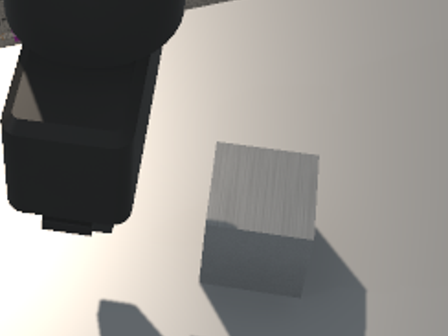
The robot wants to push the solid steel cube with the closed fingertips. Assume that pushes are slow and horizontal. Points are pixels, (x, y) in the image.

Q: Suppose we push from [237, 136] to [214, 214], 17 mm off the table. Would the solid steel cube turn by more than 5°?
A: Yes.
